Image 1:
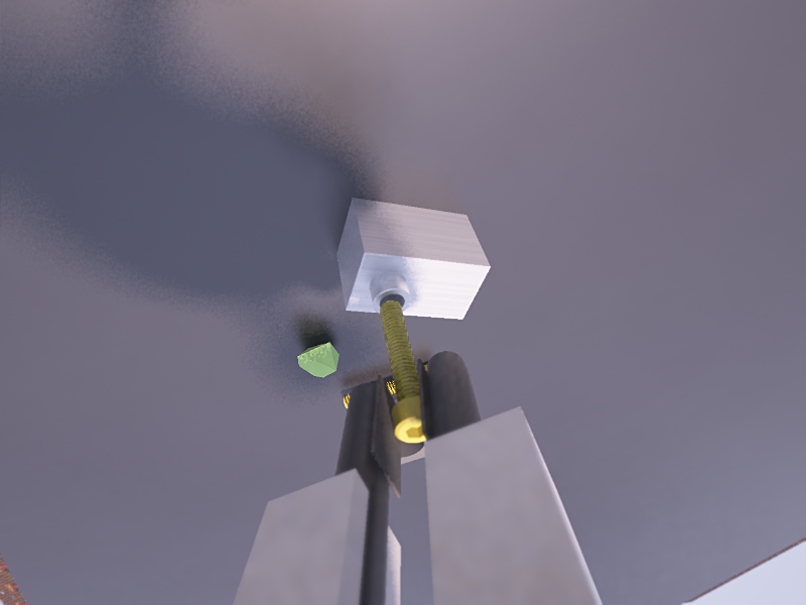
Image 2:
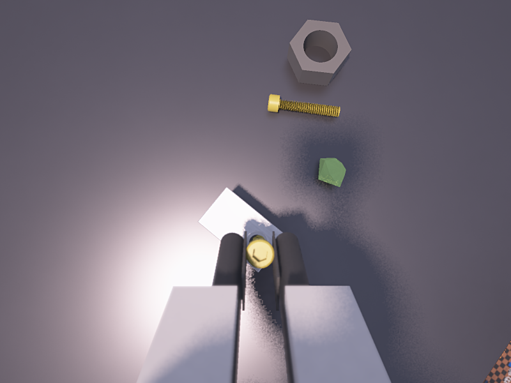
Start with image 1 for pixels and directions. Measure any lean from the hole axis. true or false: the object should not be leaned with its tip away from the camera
true
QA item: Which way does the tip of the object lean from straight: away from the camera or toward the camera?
The tip leans 4° away from the camera.
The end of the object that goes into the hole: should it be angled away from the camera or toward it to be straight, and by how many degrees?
Toward the camera, 4°
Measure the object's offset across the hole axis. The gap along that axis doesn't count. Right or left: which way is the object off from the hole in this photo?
It's off to the left.
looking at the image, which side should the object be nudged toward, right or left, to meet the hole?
right
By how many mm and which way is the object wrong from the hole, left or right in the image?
1 mm left
